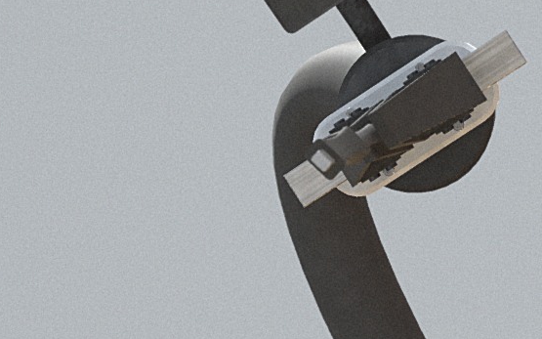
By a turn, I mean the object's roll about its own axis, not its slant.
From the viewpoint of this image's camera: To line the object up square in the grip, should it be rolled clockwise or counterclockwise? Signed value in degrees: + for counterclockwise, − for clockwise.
-14

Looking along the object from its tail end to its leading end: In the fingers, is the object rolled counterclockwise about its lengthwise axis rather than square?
no

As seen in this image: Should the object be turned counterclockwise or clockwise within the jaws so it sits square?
clockwise

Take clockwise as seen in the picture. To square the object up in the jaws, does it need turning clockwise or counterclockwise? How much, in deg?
clockwise, 14°
